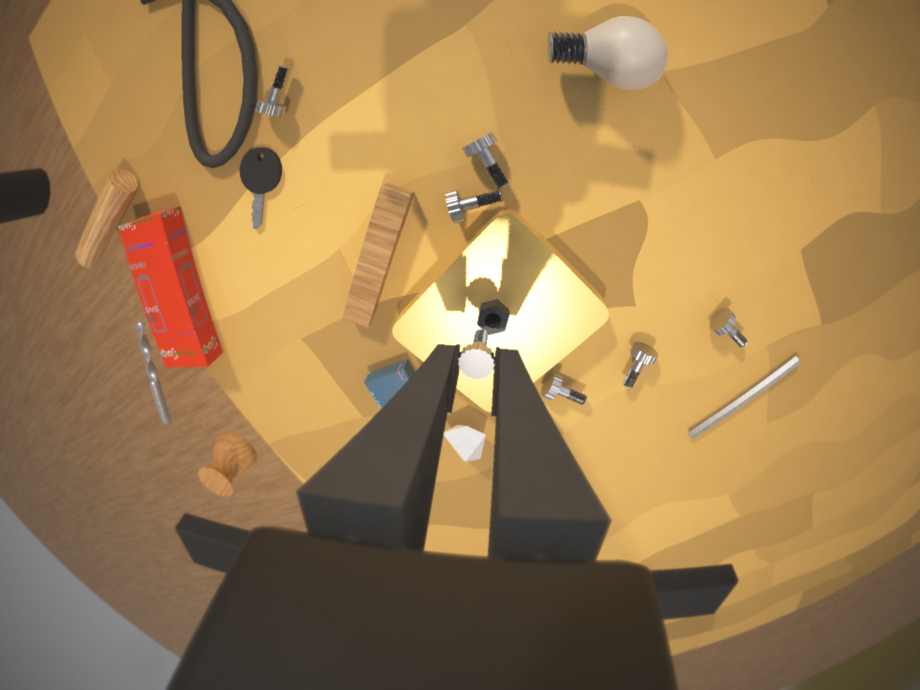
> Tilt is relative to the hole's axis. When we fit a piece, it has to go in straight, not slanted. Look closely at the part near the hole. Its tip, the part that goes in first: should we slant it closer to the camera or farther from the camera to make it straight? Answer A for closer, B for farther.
B
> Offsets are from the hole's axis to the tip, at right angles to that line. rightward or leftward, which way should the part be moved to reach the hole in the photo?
rightward
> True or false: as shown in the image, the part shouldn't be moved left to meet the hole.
True
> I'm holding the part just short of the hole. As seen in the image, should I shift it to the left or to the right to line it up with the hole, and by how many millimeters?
To the right, 4.3 mm
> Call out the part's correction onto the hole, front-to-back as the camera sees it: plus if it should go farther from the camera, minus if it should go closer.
-3.6 mm
